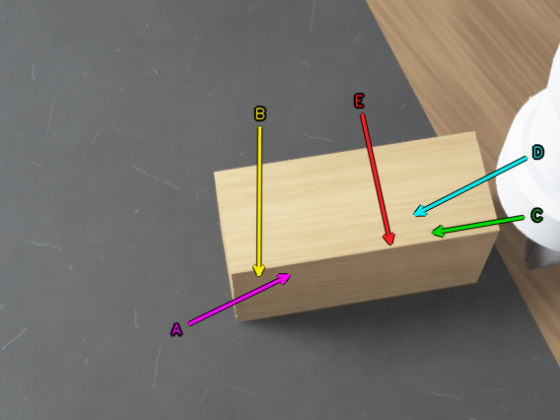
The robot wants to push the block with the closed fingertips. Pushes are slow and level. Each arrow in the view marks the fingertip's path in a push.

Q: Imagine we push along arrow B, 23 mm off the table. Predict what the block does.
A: It slides, and turns counterclockwise by about 35° (seen from above).
